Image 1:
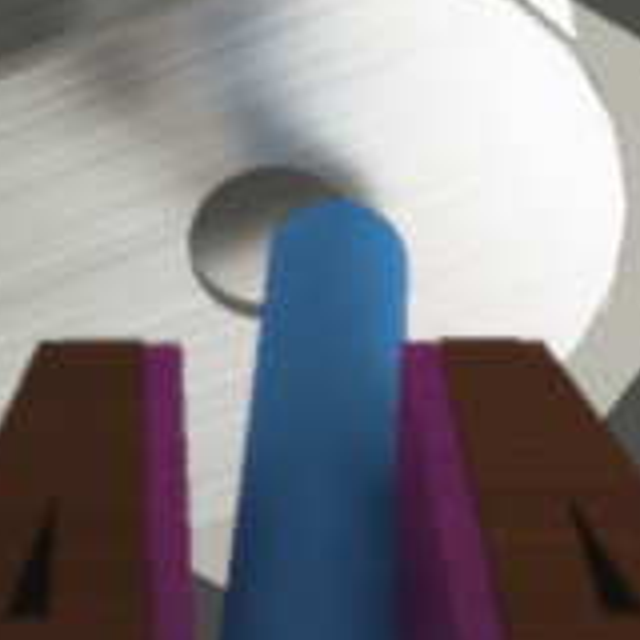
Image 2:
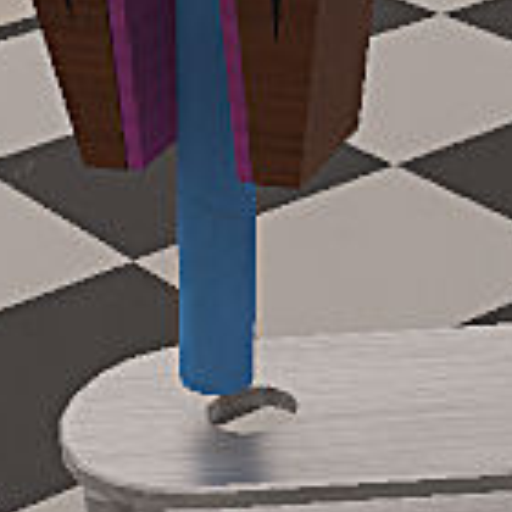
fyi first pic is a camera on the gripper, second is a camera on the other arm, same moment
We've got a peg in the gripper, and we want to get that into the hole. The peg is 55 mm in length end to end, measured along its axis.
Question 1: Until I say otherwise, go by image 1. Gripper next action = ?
Swing the peg's rear end 6 degrees to the right, pivoting on its tip. Move the peg 3.2 mm to the left. Then guide it straight in.
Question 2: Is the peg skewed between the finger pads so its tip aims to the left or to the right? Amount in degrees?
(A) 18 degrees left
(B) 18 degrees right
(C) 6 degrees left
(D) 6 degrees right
D
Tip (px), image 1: (338, 264)
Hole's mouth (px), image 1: (273, 244)
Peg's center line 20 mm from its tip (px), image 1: (324, 455)
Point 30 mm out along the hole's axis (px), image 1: (308, 539)
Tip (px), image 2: (217, 375)
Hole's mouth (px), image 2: (251, 408)
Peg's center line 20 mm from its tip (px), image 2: (216, 191)
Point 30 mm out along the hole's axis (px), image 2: (222, 124)
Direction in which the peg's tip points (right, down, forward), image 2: [-0.05, 0.87, 0.49]
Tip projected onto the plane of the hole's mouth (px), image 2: (220, 407)
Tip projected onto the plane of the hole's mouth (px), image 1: (333, 236)
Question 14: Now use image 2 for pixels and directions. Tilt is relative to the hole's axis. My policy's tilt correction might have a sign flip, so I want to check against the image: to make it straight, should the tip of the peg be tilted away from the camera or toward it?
The tip should be tilted toward the camera.
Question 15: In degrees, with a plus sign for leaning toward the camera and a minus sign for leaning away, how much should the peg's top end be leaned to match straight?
-3°
